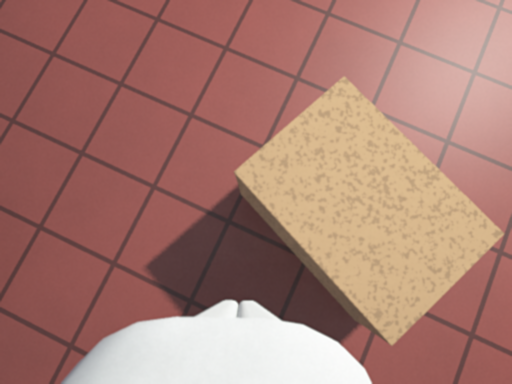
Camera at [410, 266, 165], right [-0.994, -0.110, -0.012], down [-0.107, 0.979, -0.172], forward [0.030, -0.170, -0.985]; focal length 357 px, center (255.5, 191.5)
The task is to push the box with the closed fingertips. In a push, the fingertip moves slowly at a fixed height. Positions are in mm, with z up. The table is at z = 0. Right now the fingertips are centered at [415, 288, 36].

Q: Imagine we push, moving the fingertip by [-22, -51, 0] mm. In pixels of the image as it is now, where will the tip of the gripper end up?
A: [315, 179]

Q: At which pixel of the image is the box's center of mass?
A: [349, 210]

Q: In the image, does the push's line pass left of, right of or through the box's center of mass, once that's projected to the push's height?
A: Left of it

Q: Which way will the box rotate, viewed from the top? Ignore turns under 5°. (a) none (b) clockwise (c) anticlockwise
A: b

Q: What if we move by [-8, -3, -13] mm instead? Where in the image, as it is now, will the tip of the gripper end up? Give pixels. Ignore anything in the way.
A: [262, 306]

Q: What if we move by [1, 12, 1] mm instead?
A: [230, 353]

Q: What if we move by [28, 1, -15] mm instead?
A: [167, 305]

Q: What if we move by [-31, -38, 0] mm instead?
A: [335, 218]

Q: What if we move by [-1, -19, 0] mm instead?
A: [246, 261]

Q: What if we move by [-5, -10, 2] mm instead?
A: [255, 288]
